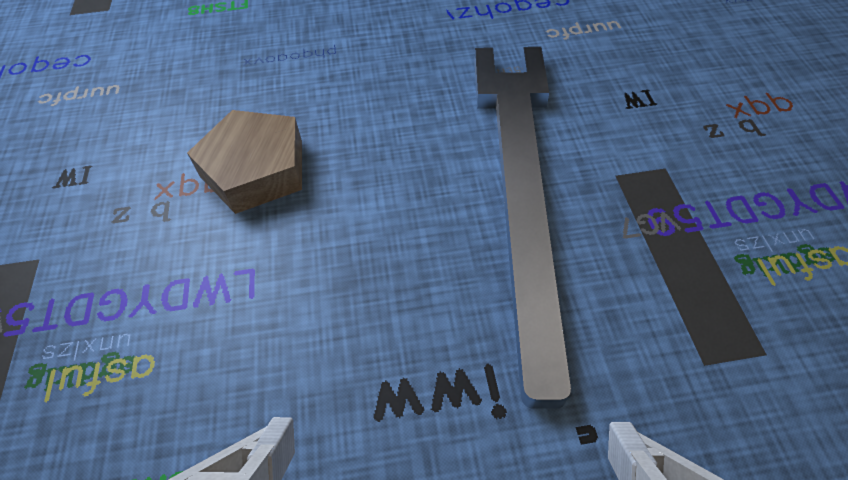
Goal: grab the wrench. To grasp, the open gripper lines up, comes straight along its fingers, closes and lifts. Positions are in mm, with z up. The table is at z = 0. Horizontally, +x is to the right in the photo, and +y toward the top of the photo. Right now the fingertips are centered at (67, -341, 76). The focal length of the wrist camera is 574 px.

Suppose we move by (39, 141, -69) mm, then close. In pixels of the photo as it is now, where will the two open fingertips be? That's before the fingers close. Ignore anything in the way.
(449, 175) and (603, 174)

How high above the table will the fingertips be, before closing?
7 mm

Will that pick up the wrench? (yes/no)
yes

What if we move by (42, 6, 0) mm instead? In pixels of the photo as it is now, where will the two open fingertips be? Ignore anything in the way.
(476, 409) and (789, 413)
